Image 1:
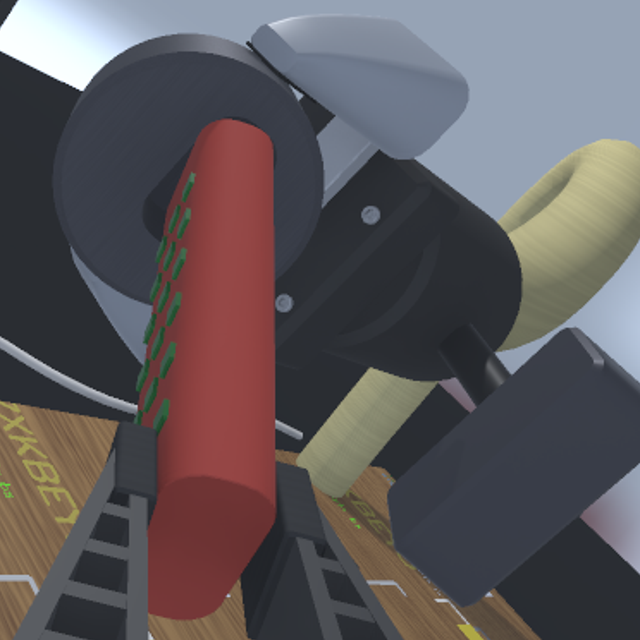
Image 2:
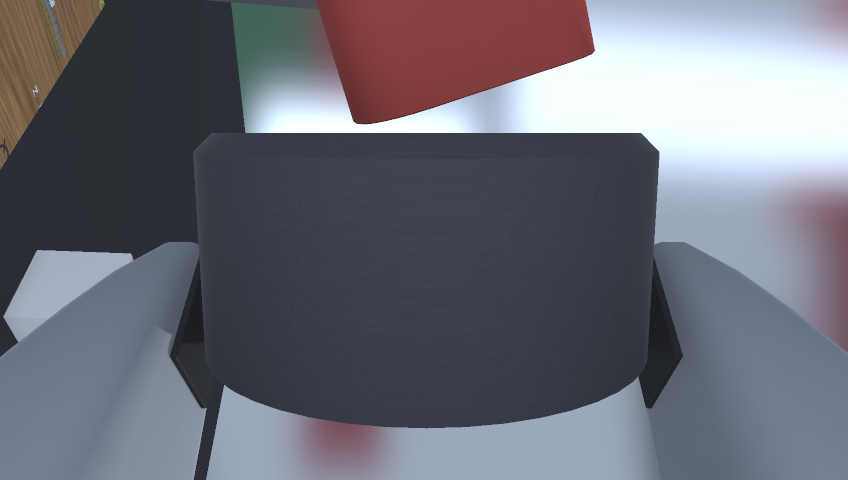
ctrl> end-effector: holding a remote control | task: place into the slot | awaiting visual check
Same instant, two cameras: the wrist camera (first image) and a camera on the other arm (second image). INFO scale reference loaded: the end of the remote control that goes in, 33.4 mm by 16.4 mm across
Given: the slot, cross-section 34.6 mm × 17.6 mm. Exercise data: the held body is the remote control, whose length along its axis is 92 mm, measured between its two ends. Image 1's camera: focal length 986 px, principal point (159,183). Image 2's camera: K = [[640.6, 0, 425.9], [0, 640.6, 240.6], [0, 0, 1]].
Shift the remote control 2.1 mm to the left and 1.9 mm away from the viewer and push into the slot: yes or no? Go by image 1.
No. Tilt the remote control's back end 6° to the right and 17° toward the viewer, pivoting on its tip. Roll it 21° clockwise, as seen from its back end. Then make that move, and push it straight in.

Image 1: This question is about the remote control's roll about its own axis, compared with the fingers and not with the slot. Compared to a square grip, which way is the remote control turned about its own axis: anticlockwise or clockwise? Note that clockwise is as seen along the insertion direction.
Clockwise
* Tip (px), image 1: (218,184)
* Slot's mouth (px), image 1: (208,185)
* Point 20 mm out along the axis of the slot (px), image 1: (211,214)
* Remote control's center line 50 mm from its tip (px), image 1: (206,345)
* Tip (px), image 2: (475,86)
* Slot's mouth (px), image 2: (453,132)
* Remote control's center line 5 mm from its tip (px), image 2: (465,48)
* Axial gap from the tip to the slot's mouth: 6.0 mm
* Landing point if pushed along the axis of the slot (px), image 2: (474,132)
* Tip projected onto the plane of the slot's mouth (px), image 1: (217,176)
